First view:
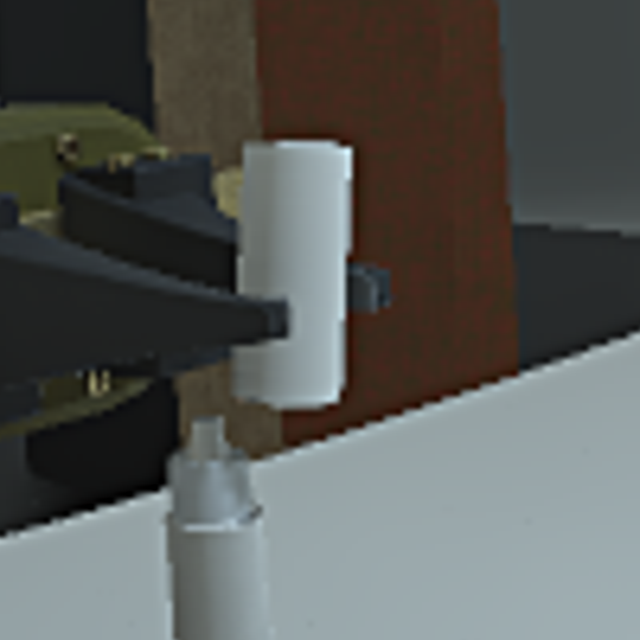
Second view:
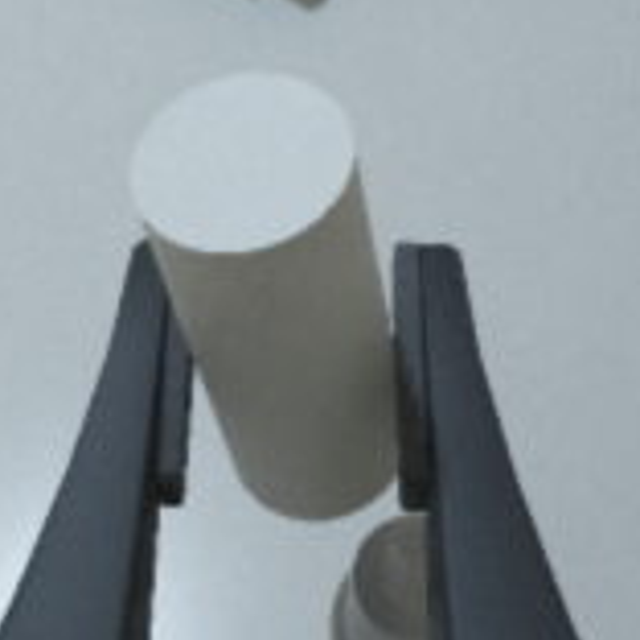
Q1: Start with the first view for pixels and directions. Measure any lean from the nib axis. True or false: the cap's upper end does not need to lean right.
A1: true

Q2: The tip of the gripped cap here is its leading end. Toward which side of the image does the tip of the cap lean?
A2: Left

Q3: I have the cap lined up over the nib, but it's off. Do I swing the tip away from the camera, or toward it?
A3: Away from the camera.

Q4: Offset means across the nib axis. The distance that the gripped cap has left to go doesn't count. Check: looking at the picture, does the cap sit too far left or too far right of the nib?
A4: Too far right
